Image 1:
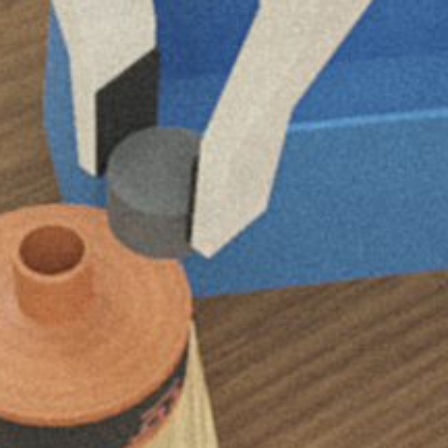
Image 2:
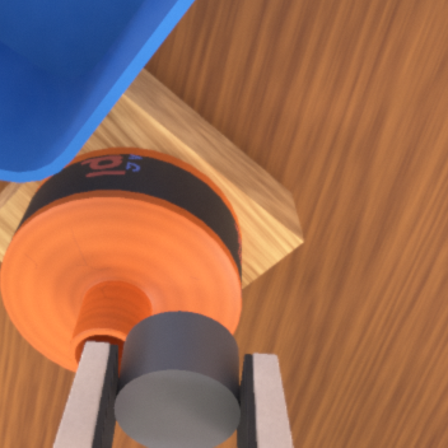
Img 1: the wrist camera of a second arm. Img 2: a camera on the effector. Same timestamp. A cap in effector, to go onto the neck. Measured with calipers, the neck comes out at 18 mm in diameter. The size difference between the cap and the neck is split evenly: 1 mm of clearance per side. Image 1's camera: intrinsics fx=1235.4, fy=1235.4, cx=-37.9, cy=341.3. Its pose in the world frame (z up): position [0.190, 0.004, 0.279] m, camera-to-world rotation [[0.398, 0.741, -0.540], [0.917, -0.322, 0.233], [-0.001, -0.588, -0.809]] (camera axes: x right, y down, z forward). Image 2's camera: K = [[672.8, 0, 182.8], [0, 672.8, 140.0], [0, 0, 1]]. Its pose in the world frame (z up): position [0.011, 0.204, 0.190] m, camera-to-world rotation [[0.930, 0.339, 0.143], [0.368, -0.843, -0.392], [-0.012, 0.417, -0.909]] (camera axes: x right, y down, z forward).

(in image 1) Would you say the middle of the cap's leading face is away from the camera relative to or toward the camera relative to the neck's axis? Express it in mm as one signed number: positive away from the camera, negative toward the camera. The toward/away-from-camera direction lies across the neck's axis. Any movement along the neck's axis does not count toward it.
-0.9

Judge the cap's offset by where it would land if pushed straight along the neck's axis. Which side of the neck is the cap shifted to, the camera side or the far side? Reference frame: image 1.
The camera side, 0.9 mm.

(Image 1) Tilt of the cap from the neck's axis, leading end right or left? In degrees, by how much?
0°

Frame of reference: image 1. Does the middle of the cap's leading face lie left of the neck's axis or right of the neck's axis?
Right

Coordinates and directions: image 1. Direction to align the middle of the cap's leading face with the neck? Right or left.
Left

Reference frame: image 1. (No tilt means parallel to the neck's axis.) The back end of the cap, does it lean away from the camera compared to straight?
No

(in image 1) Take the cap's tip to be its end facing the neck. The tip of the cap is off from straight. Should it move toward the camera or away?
toward
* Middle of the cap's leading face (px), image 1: [163, 215]
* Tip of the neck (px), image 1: [51, 249]
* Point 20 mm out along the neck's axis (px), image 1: [47, 188]
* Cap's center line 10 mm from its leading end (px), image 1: [165, 185]
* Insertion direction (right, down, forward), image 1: [0.10, 0.58, 0.81]
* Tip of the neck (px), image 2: [105, 357]
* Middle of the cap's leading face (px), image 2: [181, 352]
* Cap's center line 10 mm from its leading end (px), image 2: [178, 392]
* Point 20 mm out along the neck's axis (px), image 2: [88, 431]
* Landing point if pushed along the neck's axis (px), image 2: [185, 312]
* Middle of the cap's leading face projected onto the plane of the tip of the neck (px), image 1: [161, 250]

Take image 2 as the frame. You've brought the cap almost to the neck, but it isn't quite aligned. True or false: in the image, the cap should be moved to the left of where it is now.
True
